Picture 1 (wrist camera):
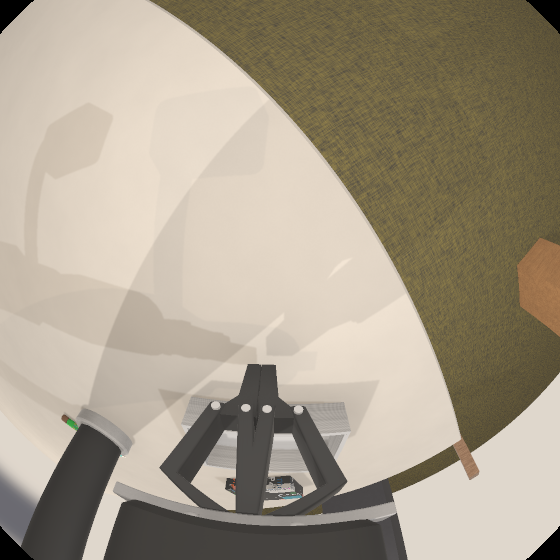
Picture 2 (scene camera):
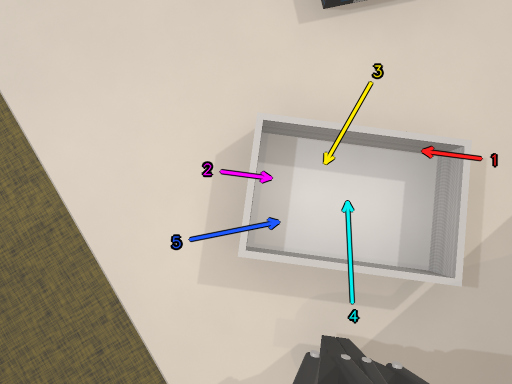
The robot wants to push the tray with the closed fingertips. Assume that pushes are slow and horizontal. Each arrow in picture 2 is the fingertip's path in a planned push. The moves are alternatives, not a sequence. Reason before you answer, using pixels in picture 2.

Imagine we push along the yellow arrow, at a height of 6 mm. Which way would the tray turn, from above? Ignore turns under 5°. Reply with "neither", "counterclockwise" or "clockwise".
Center of mass: (346, 199)
Path: (370, 83) to (325, 162)
Looking along the push, its line passes 23 mm right of the center of mass.
Pushing on the right turns it counterclockwise.
Answer: counterclockwise

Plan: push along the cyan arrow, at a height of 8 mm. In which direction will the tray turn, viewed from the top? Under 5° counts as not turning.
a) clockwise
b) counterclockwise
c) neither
Center of mass: (346, 199)
Path: (352, 302) to (347, 202)
Looking along the push, its line passes 1 mm right of the center of mass.
That leaves almost no lever to turn it.
Answer: c
